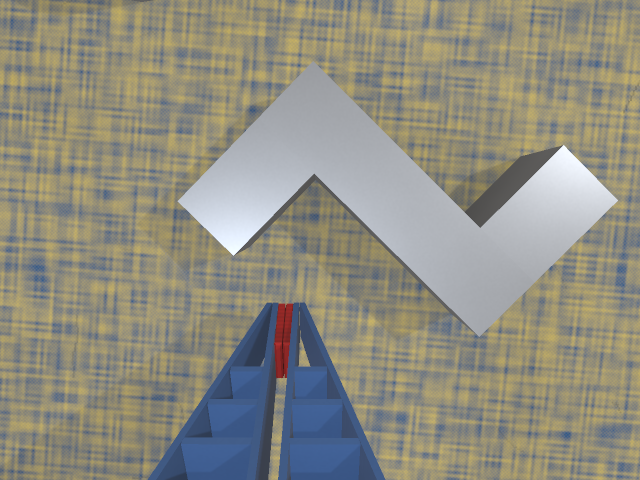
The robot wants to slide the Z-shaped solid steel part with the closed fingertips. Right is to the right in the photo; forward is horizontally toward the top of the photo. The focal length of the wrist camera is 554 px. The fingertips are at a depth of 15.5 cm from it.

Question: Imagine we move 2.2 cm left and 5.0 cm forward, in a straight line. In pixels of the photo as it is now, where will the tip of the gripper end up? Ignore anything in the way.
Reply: [204, 139]

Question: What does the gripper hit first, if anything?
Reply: The Z-shaped solid steel part

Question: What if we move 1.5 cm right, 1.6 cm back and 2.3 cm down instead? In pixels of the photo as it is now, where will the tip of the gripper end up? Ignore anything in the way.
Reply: [337, 352]

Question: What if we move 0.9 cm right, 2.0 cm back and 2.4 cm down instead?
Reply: [320, 364]
